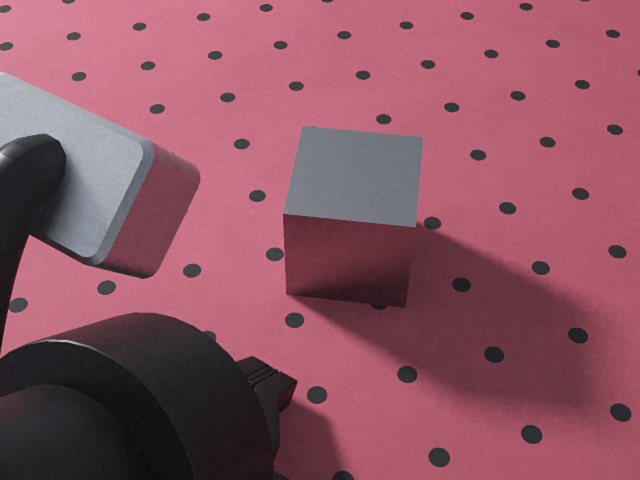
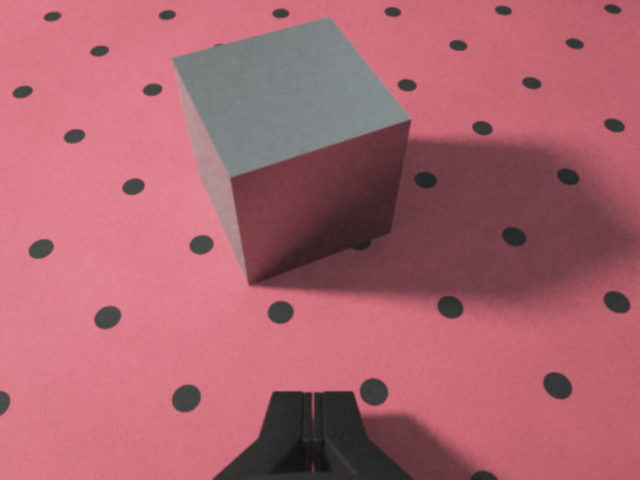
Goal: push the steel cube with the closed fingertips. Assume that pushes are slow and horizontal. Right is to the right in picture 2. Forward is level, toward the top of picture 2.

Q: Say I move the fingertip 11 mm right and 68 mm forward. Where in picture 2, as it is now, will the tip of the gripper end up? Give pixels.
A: (346, 214)

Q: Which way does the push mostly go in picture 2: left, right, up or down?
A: up

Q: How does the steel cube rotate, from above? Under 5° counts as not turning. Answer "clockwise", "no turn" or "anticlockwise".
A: anticlockwise

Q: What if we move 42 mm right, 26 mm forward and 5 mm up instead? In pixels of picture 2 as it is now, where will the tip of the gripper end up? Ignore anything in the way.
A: (458, 315)
